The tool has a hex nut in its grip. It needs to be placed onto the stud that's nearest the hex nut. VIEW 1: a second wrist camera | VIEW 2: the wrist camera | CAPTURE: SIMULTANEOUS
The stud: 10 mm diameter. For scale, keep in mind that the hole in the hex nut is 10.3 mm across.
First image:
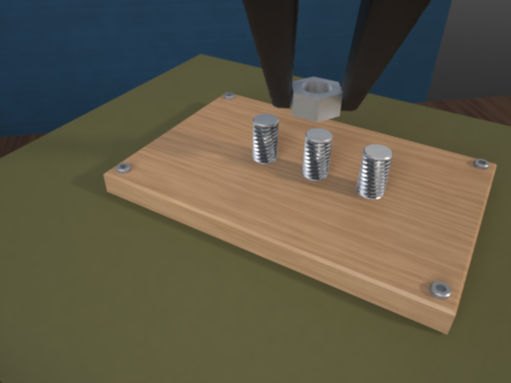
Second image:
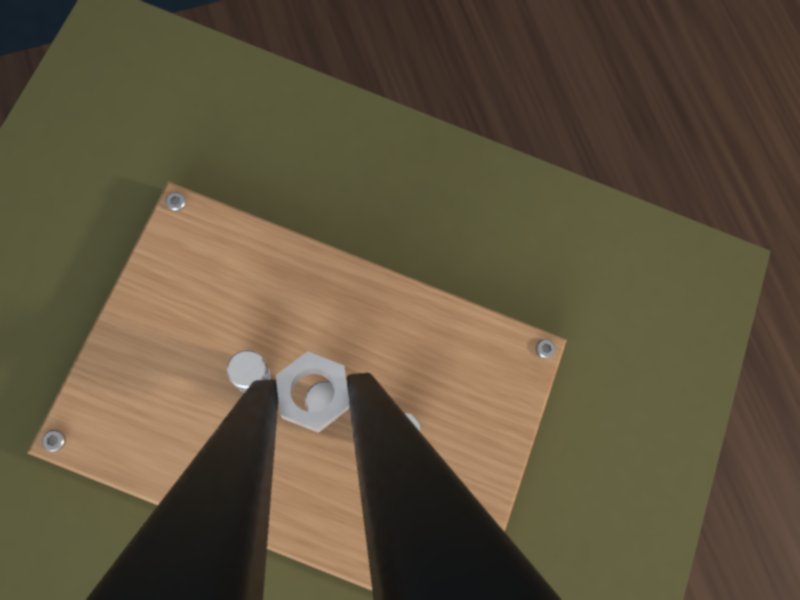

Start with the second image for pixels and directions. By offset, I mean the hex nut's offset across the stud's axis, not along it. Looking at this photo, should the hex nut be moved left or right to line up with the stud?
It should be moved right.
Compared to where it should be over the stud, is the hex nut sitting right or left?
left
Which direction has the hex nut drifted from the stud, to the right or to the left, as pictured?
It has drifted to the left.
